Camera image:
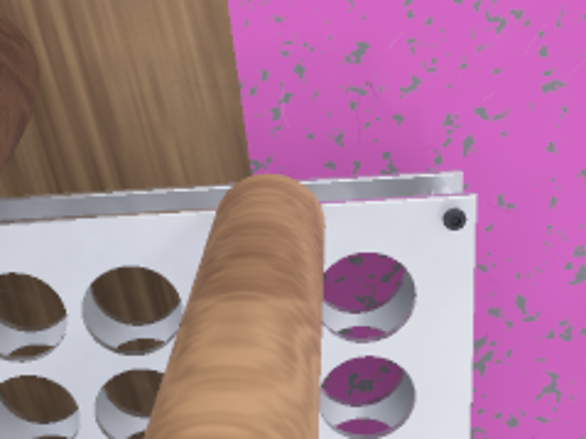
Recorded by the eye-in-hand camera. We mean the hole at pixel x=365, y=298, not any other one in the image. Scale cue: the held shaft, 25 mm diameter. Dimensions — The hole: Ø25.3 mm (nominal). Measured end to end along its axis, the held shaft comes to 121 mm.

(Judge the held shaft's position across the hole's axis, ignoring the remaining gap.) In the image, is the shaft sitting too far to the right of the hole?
No

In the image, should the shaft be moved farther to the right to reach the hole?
Yes

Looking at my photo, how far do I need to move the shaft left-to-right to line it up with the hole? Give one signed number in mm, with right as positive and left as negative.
+18.5 mm

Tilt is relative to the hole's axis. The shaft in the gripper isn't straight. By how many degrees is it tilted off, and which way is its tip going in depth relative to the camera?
4°, tip away from the camera

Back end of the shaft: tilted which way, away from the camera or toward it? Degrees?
Toward the camera, 4°

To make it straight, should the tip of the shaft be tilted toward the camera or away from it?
The tip should be tilted 4° toward the camera.

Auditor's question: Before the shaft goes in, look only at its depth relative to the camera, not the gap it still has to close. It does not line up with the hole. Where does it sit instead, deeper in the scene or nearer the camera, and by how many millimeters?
Nearer the camera, 30.8 mm

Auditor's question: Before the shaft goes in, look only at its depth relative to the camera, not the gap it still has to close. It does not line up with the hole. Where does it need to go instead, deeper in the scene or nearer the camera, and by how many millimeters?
Deeper in the scene, 30.8 mm

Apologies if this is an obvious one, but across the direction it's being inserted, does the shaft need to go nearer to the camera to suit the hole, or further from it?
further

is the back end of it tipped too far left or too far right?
left

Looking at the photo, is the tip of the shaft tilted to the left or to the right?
To the right.

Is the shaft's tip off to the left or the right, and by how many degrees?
The right, 6°
